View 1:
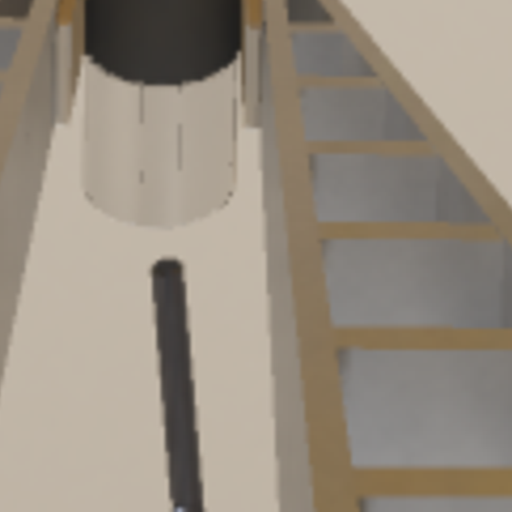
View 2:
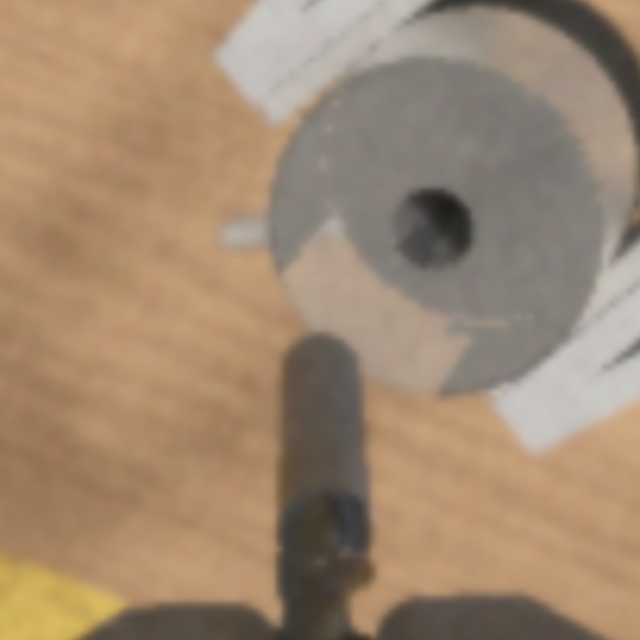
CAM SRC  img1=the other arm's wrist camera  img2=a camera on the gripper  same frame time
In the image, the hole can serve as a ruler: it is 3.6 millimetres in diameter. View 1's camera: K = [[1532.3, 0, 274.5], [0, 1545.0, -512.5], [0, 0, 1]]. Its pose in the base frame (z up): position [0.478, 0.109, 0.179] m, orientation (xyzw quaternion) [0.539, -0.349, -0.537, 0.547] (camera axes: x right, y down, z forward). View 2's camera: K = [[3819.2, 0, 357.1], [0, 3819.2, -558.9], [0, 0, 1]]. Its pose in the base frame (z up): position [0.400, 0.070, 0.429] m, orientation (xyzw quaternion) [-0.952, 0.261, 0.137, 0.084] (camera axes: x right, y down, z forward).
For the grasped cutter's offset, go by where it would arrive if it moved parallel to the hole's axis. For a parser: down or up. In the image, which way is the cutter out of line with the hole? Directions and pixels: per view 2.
down
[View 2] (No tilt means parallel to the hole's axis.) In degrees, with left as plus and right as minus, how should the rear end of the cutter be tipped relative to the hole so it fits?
+11°
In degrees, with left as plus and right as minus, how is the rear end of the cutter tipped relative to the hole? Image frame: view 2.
-11°
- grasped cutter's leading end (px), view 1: [166, 264]
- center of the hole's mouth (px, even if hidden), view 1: [159, 182]
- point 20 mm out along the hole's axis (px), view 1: [154, 374]
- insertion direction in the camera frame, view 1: [0.04, -0.99, -0.15]
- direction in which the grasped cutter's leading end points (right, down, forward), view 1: [-0.09, -1.00, 0.00]
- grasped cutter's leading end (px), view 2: [320, 372]
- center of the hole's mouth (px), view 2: [432, 228]
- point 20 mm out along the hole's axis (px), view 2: [349, 342]
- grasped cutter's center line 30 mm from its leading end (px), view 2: [326, 599]
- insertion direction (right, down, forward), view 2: [0.18, -0.01, 0.98]
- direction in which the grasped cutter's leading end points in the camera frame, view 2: [-0.02, 0.00, 1.00]
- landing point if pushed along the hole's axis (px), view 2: [370, 305]
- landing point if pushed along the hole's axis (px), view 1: [169, 157]
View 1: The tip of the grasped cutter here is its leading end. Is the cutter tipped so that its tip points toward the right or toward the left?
Its tip points toward the left.
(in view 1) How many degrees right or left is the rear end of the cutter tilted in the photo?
6° right.
